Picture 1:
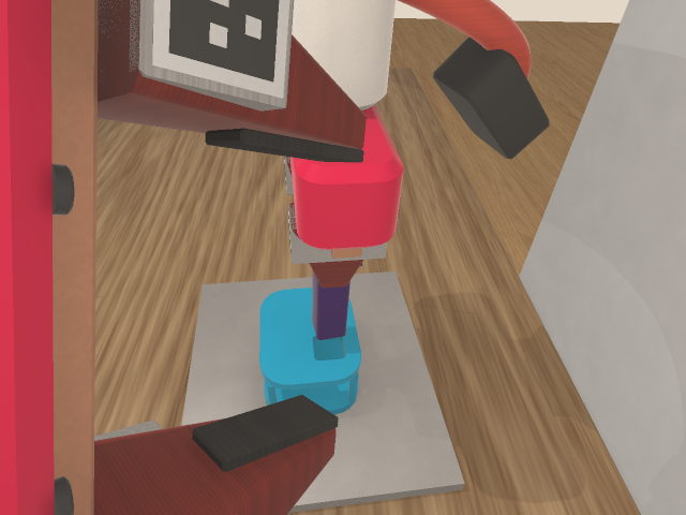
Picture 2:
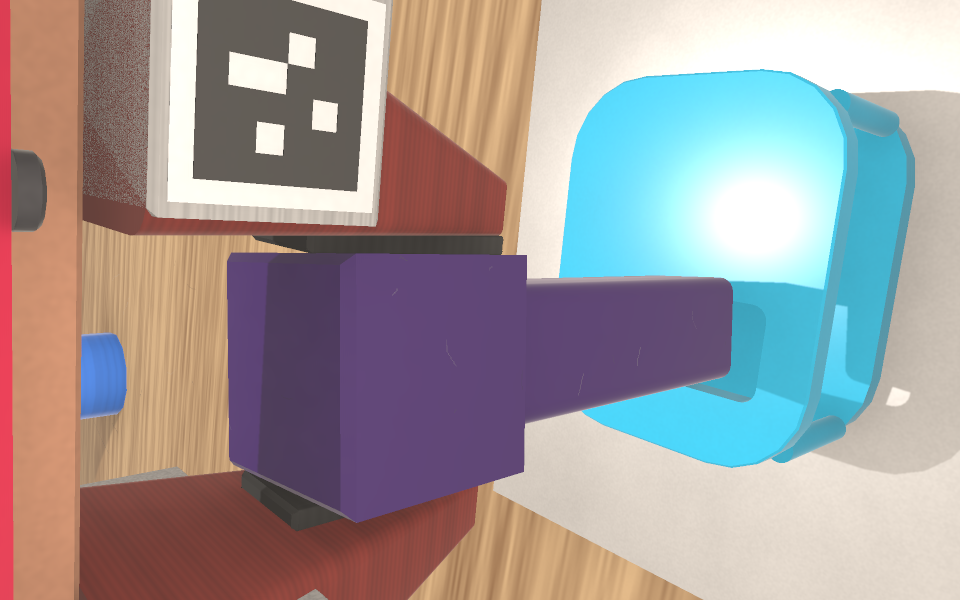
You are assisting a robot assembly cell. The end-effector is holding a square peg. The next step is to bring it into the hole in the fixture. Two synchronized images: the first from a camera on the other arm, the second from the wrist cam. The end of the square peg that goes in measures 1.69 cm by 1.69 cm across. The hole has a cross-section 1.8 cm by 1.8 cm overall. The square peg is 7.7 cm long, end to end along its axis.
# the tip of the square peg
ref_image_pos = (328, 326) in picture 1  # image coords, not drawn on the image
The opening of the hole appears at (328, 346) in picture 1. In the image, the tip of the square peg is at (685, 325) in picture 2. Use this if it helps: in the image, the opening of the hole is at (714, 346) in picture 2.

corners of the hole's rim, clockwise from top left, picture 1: (312, 336), (342, 333), (346, 358), (314, 361)
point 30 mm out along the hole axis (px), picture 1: (329, 311)
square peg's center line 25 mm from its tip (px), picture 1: (330, 295)
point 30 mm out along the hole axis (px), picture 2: (618, 361)
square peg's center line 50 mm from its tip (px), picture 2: (478, 349)
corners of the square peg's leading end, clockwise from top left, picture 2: (644, 275), (733, 277), (730, 379), (642, 367)
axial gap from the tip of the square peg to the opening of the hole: 12.0 mm
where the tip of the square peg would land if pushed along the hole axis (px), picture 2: (720, 321)
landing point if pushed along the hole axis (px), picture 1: (328, 340)

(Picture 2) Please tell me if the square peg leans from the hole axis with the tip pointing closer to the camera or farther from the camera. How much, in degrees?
farther, 1°

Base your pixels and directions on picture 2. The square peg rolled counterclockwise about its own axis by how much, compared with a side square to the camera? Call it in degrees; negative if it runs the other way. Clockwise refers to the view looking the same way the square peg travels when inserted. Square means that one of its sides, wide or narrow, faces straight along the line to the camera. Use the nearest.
-11

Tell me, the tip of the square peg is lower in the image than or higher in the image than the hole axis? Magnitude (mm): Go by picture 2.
higher, 4.5 mm

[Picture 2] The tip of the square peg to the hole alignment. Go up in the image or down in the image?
down

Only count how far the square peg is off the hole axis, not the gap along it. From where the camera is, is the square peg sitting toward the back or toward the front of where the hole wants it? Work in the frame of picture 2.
front

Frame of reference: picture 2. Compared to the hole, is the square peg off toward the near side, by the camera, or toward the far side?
Toward the near side, 1.9 mm.

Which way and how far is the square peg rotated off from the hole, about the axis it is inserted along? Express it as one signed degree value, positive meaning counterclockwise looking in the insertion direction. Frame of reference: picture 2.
+7°

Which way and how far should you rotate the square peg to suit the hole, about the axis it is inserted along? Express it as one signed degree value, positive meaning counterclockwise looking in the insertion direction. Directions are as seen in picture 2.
-7°

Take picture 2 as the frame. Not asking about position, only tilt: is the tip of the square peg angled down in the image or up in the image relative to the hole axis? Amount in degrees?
0°

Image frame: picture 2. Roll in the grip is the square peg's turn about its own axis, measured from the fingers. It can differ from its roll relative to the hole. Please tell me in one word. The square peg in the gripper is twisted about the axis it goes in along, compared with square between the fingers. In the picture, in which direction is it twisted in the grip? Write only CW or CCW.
CCW

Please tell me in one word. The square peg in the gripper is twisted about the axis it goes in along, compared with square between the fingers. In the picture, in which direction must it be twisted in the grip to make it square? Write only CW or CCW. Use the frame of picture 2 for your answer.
CW
